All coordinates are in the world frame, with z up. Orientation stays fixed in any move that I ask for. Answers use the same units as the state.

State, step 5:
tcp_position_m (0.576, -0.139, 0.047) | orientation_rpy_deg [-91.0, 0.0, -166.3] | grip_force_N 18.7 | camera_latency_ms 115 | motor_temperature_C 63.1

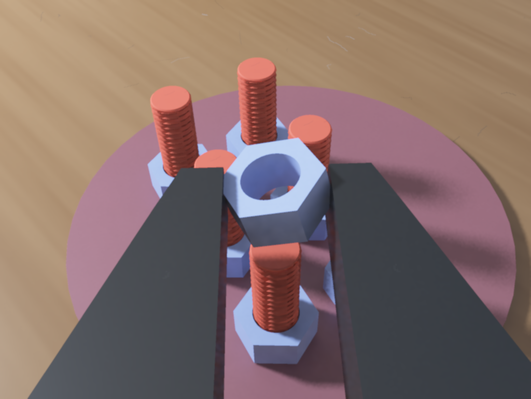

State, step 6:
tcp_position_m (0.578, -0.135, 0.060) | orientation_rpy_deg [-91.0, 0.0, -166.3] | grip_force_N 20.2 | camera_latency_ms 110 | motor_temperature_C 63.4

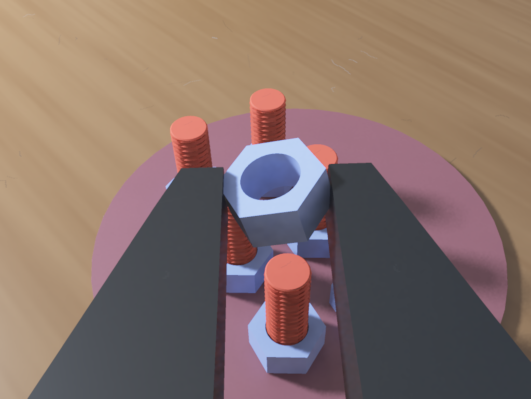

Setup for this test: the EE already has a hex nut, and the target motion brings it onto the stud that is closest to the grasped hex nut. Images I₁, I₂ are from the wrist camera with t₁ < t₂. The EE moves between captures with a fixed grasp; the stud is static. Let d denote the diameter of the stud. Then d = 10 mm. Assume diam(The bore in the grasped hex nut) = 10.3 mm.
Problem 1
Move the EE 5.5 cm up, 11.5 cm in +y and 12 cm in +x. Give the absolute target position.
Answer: (0.698, -0.020, 0.115)

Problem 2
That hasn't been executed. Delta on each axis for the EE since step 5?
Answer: (0.002, 0.004, 0.013)
